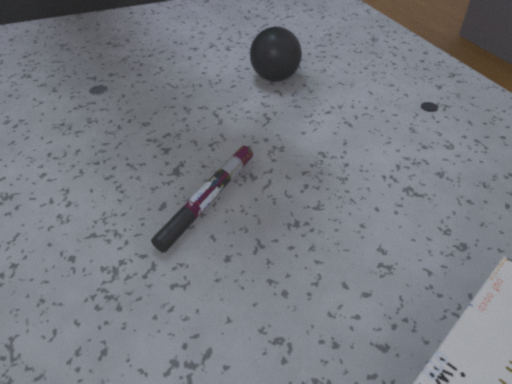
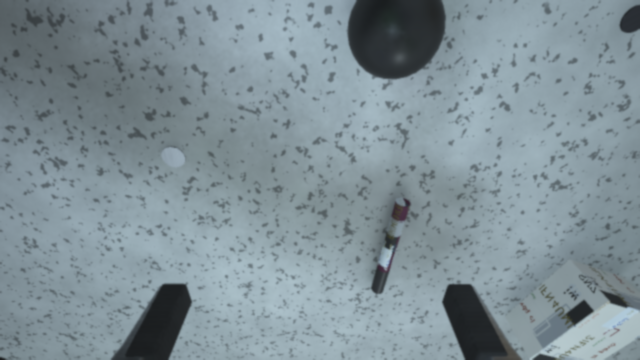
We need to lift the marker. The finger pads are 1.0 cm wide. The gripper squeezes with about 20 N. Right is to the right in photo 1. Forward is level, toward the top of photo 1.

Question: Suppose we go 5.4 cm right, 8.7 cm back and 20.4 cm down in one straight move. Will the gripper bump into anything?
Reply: Yes.
